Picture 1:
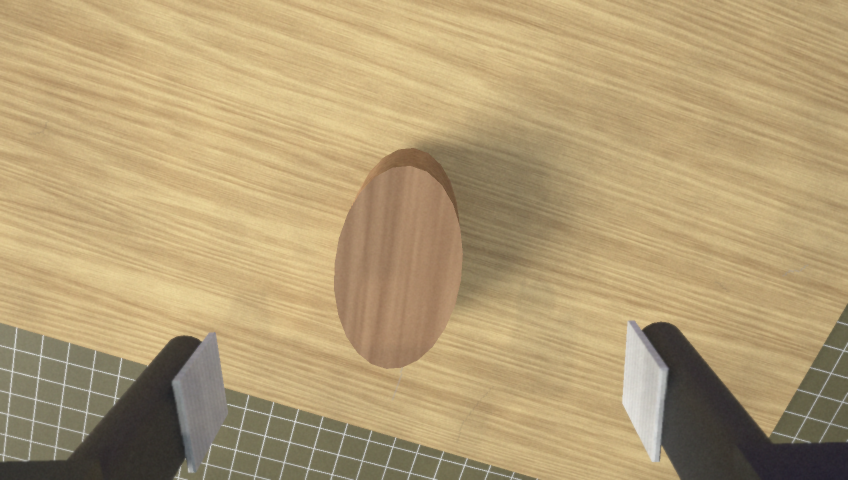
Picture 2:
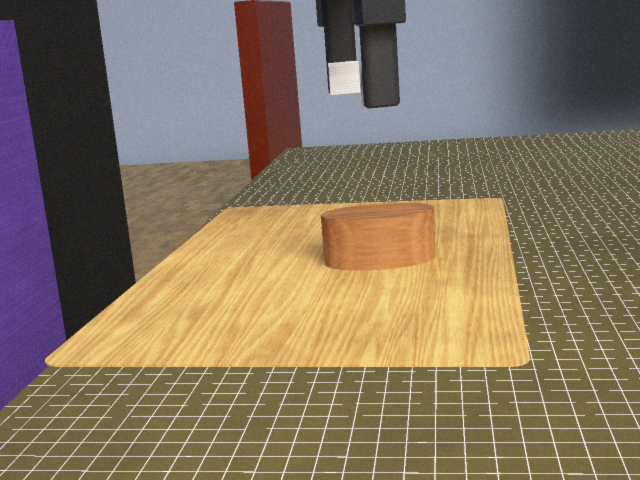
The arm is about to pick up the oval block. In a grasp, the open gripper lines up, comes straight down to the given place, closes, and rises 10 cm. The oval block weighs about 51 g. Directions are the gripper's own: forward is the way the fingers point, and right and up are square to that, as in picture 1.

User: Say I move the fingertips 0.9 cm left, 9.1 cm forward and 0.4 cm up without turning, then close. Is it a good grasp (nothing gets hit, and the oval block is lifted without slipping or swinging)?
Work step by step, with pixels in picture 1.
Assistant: Open fingertips: [275, 238] and [529, 230]
Their height above the table: 1.5 cm
Way in: clear.
The fingers overlap it by 1.9 cm from their tips.
Width at the pads: 4.3 cm
Once gripped, the pads press on it head-on.
Weight: about 51 g
Center of mass: [400, 256], 0.8 cm horizontally from the middle of where it's gripped
The pads can hold that.
Answer: Yes

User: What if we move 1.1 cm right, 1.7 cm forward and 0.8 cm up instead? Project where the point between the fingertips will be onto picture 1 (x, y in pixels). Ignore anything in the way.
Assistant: [466, 303]

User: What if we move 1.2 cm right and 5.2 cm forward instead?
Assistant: [462, 283]

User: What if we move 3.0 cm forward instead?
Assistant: [423, 312]
